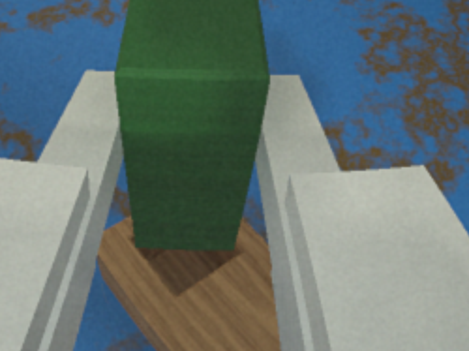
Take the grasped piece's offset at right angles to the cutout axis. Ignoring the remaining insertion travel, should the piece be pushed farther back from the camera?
Yes.

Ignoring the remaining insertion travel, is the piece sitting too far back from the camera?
No.

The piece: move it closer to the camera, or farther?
Farther
